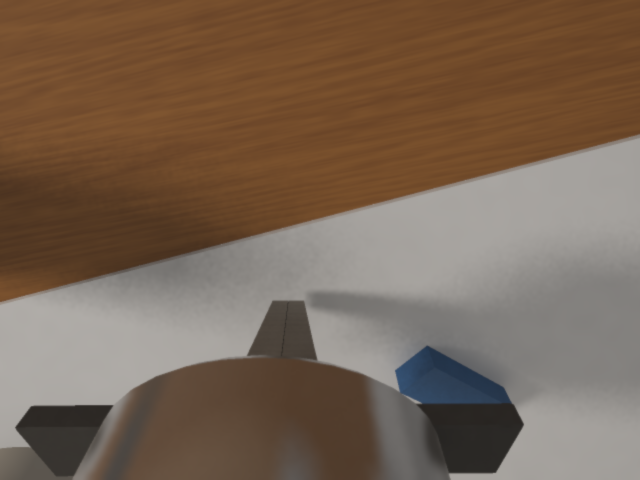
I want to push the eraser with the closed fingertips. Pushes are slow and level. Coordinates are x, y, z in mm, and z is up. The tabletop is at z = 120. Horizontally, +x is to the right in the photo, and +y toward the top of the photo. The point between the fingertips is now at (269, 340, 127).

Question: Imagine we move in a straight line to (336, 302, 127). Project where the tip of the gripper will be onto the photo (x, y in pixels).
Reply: (446, 372)

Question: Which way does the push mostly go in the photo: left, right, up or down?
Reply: right

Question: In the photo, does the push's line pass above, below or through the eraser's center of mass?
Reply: Above it

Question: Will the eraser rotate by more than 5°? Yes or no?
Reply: Yes

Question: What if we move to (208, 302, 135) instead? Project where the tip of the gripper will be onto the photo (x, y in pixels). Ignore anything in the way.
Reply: (140, 393)

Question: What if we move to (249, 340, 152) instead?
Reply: (216, 367)

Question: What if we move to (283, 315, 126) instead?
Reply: (323, 351)

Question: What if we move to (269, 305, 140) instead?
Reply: (291, 396)
